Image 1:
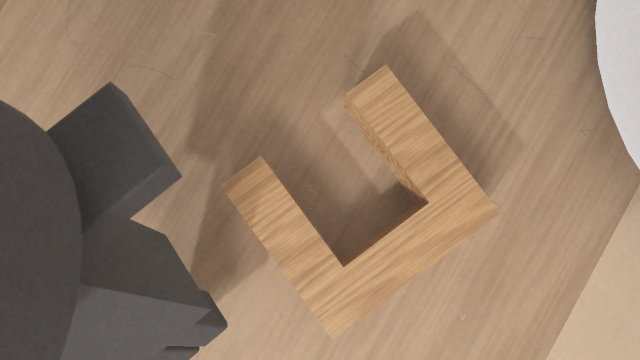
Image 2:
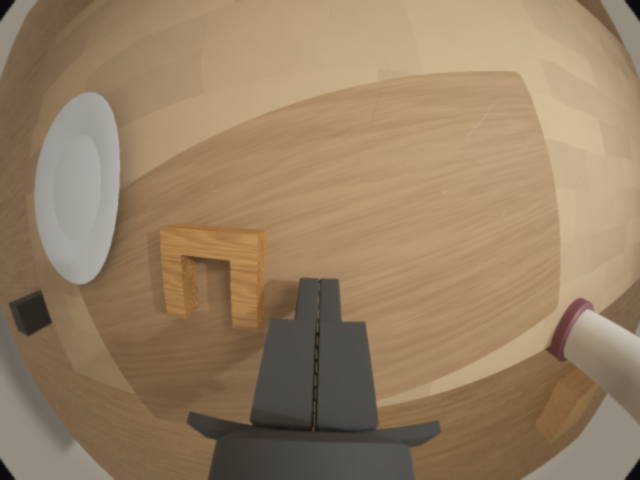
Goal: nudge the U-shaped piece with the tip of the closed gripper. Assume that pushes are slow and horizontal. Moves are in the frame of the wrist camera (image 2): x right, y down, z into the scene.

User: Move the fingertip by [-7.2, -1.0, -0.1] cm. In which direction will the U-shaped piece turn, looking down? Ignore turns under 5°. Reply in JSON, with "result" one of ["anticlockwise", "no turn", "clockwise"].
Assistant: {"result": "no turn"}
